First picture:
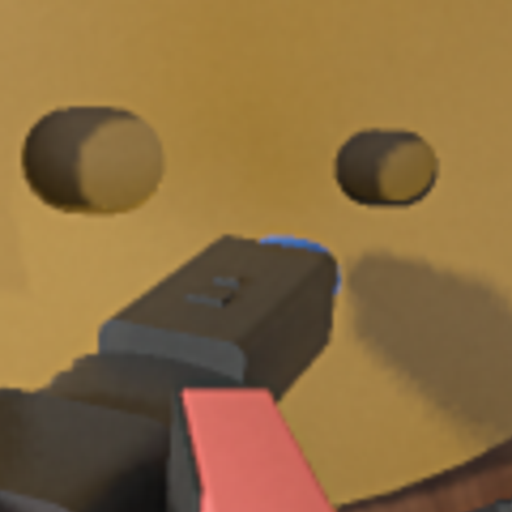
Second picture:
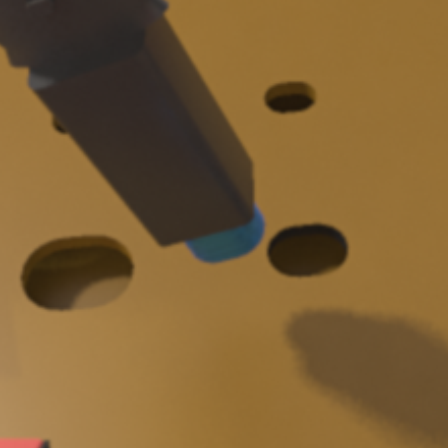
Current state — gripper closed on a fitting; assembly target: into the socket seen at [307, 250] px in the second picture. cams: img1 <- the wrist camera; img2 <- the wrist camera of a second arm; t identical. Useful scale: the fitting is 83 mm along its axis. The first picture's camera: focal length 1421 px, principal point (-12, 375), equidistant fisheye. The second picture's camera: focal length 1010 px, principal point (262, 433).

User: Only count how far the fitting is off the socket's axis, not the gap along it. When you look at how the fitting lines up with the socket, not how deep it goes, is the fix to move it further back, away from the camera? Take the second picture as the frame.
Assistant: Yes
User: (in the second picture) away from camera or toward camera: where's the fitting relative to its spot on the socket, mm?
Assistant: toward camera, 9.2 mm
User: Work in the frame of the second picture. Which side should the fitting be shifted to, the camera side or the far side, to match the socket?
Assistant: The far side, 9.2 mm.
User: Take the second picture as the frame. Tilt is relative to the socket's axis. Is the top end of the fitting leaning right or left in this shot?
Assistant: Left.
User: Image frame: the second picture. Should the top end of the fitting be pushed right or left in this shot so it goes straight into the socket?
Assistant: Right.
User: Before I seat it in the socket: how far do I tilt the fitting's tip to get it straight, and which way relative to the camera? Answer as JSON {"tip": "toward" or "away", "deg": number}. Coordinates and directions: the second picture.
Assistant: {"tip": "away", "deg": 2}
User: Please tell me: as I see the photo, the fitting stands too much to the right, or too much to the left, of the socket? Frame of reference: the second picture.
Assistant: Too much to the left
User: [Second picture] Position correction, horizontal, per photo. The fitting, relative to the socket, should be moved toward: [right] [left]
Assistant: Right
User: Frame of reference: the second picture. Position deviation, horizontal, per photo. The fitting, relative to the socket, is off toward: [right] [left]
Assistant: Left
